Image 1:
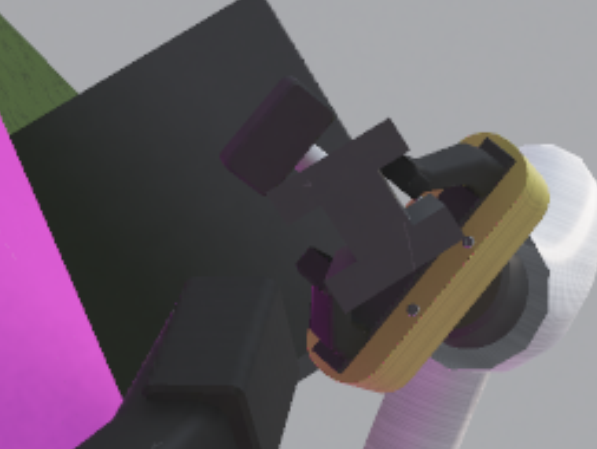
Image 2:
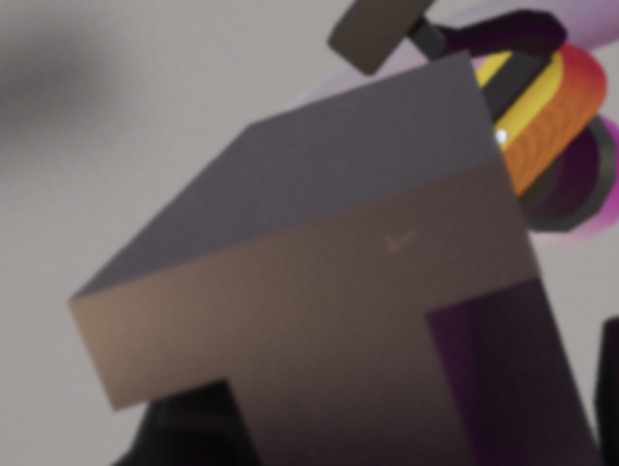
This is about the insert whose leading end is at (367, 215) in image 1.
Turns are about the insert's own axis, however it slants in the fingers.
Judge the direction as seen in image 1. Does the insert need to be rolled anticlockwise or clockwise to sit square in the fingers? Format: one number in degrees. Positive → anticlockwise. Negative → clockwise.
18.5
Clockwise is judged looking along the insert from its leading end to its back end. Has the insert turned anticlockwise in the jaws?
No
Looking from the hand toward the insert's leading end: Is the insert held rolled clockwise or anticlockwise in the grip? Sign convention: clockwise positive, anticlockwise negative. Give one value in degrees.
-18.5
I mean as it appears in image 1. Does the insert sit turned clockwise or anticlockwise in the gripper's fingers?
Clockwise
